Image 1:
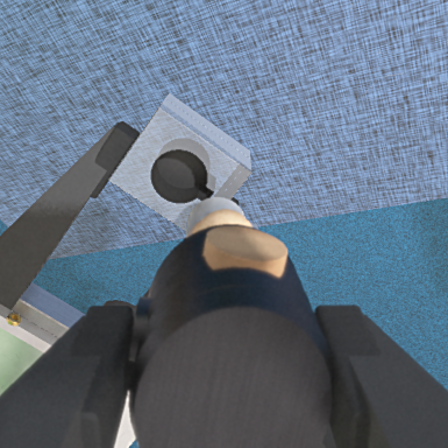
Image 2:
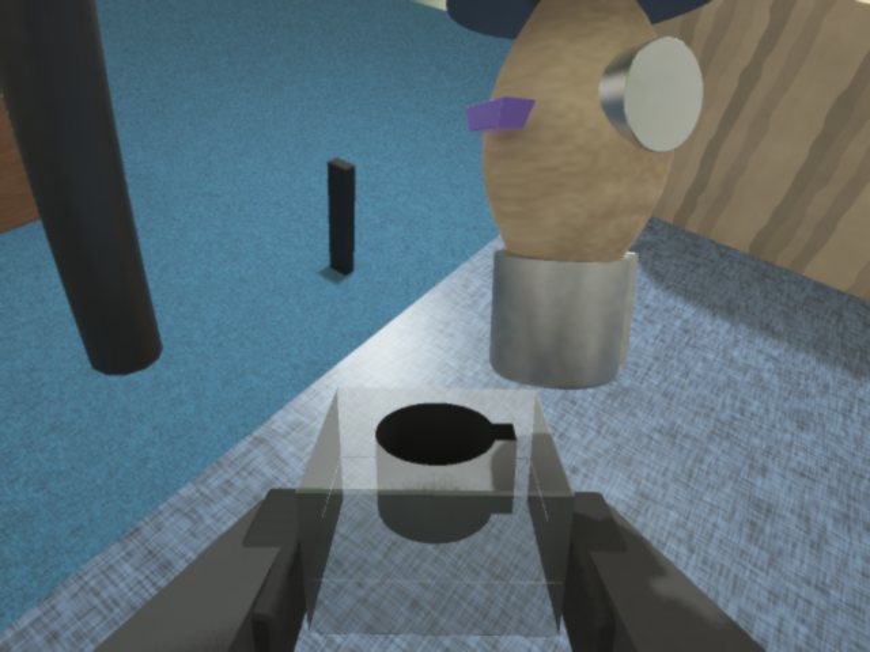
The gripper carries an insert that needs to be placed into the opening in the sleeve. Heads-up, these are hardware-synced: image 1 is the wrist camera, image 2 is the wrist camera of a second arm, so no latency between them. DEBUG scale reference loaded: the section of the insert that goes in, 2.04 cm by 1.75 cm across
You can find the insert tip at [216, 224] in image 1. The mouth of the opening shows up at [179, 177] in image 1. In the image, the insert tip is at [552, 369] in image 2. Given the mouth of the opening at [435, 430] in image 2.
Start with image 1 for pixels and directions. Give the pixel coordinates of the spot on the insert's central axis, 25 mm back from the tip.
[220, 262]
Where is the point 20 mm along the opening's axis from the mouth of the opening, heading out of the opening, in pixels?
[170, 202]
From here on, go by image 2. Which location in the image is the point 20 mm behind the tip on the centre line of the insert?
[562, 222]
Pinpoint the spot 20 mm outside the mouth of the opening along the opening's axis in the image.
[437, 302]
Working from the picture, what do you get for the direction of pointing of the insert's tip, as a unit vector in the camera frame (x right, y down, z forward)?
[-0.02, 0.97, 0.23]
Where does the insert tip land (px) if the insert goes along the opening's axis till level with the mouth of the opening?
[546, 437]
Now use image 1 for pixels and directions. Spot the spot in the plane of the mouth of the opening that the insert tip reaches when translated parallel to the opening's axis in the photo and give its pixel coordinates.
[218, 209]
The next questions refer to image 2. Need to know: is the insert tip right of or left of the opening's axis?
right
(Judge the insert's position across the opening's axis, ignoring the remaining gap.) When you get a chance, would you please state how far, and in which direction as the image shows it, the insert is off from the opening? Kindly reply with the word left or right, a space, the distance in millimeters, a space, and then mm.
right 16 mm
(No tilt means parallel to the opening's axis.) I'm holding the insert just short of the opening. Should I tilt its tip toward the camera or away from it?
Away from the camera.
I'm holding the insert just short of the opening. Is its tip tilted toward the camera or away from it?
Toward the camera.
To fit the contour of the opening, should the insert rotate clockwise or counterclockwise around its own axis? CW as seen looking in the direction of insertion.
clockwise
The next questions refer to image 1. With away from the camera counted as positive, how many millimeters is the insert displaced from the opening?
8 mm
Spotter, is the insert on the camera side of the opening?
No
